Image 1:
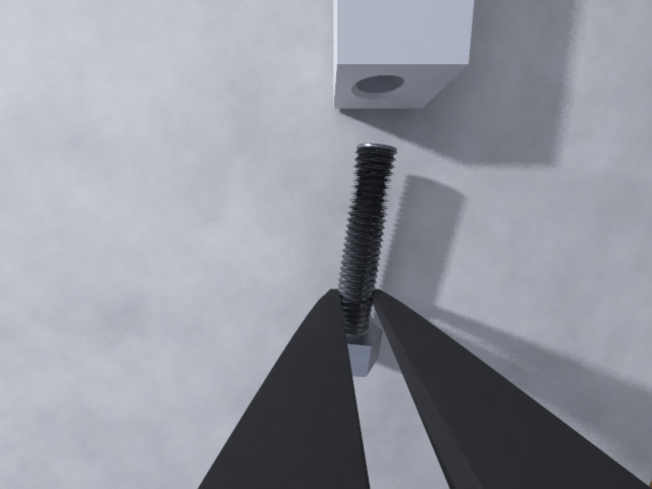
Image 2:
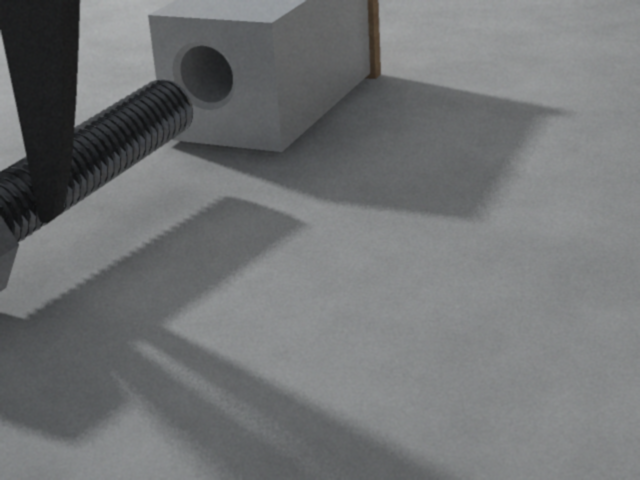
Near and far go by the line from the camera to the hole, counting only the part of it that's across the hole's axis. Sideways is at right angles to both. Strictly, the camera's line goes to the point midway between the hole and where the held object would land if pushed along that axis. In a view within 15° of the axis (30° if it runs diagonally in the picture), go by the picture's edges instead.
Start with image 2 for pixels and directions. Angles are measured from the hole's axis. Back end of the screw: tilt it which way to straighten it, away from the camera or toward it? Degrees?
Toward the camera, 7°

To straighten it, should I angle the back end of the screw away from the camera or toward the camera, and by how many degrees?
Toward the camera, 7 degrees

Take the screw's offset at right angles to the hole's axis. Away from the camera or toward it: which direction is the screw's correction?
Toward the camera.

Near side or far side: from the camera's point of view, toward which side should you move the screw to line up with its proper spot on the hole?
Near side

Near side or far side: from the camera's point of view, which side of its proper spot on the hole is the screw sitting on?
Far side

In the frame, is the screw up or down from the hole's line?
It's down from the line in the frame.
